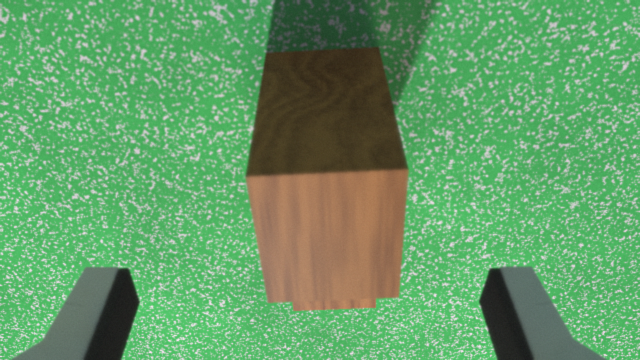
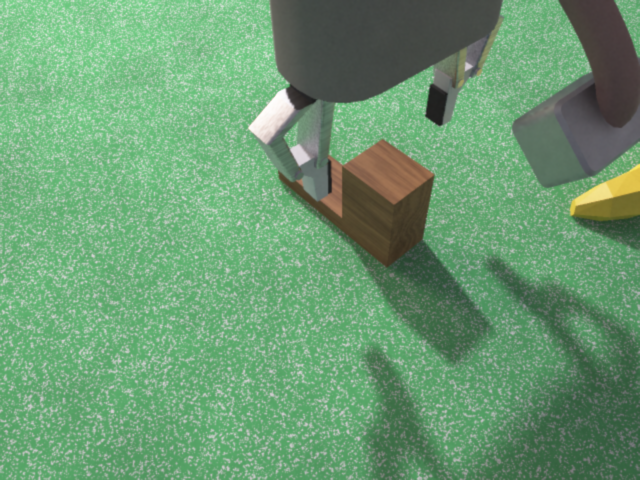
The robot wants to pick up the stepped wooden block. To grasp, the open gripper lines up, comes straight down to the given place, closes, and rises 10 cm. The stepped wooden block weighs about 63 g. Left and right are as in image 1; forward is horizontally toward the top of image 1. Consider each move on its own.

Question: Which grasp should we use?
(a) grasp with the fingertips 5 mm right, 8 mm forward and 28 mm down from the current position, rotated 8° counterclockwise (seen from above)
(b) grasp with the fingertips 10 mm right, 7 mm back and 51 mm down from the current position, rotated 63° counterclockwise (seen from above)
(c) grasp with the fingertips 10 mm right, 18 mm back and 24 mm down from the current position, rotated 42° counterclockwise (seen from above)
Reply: (a)
